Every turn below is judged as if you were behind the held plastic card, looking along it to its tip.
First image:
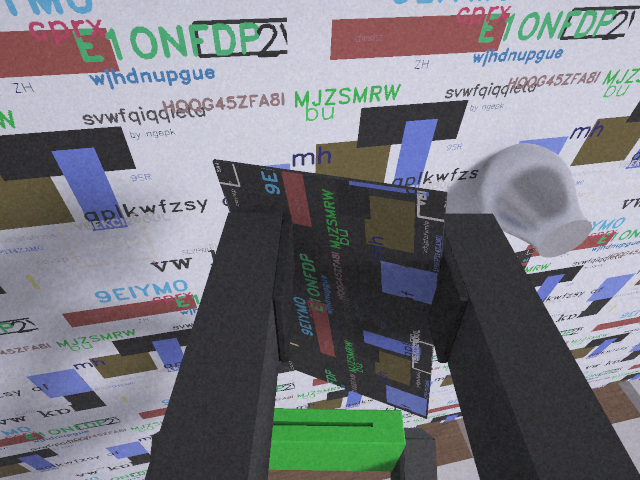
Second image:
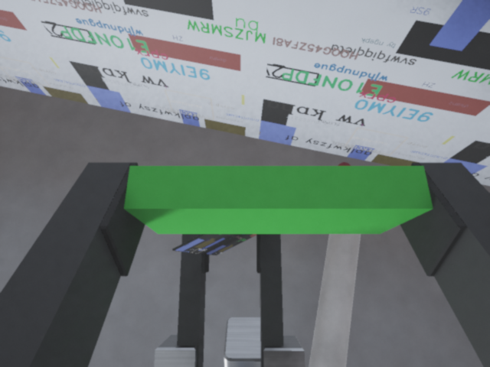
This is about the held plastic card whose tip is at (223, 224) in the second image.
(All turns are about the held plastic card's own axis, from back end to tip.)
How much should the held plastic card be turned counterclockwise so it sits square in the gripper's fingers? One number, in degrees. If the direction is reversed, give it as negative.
25
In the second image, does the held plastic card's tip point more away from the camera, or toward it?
toward
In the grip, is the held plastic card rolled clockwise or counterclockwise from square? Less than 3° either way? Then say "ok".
clockwise
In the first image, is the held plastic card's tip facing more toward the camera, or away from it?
away
